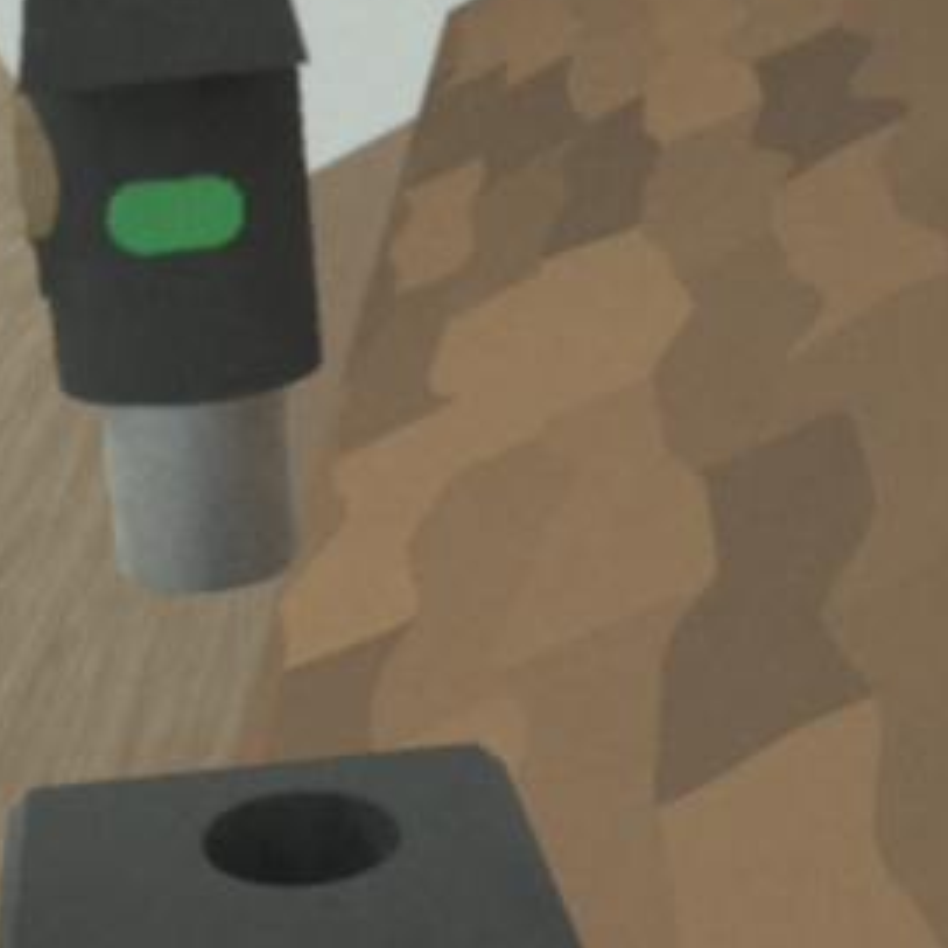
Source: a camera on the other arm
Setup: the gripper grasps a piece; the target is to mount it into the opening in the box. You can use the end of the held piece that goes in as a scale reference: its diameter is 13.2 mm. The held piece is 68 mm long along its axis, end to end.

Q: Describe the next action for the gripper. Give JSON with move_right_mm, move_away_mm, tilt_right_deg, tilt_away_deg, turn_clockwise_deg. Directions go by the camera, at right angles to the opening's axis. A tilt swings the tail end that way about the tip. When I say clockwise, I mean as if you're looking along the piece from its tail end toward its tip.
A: {"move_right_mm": 4.9, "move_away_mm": -0.2, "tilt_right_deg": 0, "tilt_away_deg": 0, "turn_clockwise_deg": 0}
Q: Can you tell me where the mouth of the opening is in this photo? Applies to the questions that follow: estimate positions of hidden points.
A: [301, 835]
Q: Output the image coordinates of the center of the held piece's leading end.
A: [209, 562]
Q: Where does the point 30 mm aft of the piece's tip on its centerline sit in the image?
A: [168, 148]
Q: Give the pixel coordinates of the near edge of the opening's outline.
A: [308, 883]
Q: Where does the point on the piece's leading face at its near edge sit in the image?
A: [211, 592]
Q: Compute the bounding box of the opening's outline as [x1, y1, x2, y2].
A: [204, 790, 400, 884]
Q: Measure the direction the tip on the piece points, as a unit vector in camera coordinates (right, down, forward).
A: [0.10, 0.95, 0.31]
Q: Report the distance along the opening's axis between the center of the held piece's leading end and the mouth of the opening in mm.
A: 22.6 mm
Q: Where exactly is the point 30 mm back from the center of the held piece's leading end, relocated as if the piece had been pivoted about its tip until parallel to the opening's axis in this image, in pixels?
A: [168, 148]
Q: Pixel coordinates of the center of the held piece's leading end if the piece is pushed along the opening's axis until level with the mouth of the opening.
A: [237, 839]
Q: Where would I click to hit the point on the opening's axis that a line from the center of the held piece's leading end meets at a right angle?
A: [276, 556]
